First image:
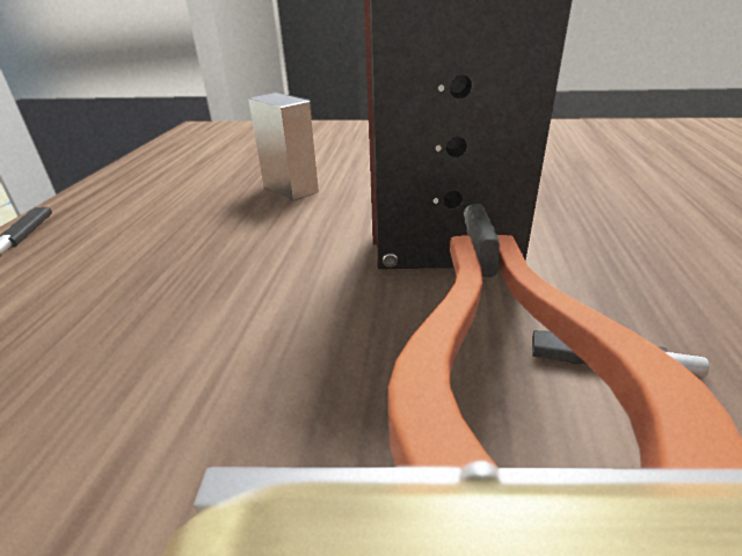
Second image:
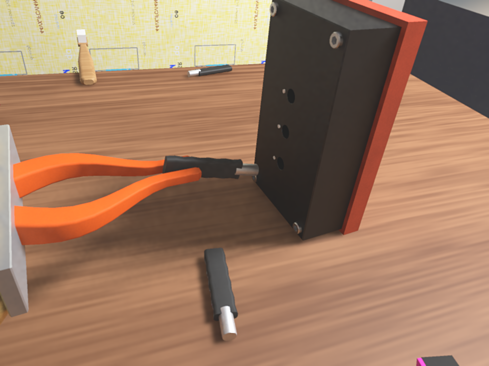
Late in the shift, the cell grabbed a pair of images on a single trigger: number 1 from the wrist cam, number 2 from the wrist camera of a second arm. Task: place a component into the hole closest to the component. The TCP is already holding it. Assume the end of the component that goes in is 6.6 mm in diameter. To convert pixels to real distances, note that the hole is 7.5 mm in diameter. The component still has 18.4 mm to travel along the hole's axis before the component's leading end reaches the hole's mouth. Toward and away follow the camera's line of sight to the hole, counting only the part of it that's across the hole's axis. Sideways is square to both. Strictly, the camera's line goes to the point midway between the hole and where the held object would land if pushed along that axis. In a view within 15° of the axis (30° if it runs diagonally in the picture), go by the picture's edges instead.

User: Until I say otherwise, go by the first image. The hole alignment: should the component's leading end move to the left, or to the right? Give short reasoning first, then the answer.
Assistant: Tip at x=472, y=213, hole at x=452, y=200
Gap along the axis ≈ 18.4 mm
Pushed straight in, it lands at x=465, y=193
Its miss has a component of 13.8 px to the right
Scale that way ≈ 2.63 px/mm
Offset = 13.8 / 2.63 = 5.2 mm
Answer: left
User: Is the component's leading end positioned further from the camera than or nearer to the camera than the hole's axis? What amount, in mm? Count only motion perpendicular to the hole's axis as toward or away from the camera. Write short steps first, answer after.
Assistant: The first image: tip at x=472, y=213, hole at x=452, y=200
The second image: tip at x=256, y=170, hole at x=280, y=163
Let g be the gap along the axis, d the offset away from the first image's camera, and s the offset to the right in the first image
s ≈ 5.3 mm
In the first image it looks 6.9 mm out along the axis: 0.42 g + 0.91 d - 0.03 s = 6.9
In the second image it looks 13.6 mm out along the axis: 0.88 g + 0.13 d - 0.46 s = 13.6
Solving: g = 18.3 mm, d = -0.7 mm
Answer: nearer, 0.7 mm
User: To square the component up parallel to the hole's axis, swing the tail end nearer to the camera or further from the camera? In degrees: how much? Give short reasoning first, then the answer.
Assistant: If it were straight, the component would be seen about 27° from end-on
It's seen about 14° from end-on
Its tail end leans 27 - 14 = 13° nearer to the camera, so its tip points further from the camera
Answer: further, 13°
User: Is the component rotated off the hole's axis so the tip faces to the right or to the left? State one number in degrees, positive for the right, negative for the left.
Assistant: 1
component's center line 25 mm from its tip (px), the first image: x=479, y=232
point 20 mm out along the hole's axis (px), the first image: x=460, y=222
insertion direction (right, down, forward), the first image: [0.03, -0.55, 0.83]
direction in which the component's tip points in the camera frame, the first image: [0.14, -0.37, 0.92]
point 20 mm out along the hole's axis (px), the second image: x=249, y=170
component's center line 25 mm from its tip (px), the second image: x=213, y=168
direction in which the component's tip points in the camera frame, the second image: [0.90, 0.03, 0.43]
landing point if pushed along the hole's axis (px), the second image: x=285, y=163
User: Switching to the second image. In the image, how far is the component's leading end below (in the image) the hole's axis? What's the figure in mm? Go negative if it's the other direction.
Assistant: 0.7
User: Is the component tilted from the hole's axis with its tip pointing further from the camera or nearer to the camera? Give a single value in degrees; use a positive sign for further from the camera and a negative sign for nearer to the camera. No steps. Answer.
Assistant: 3
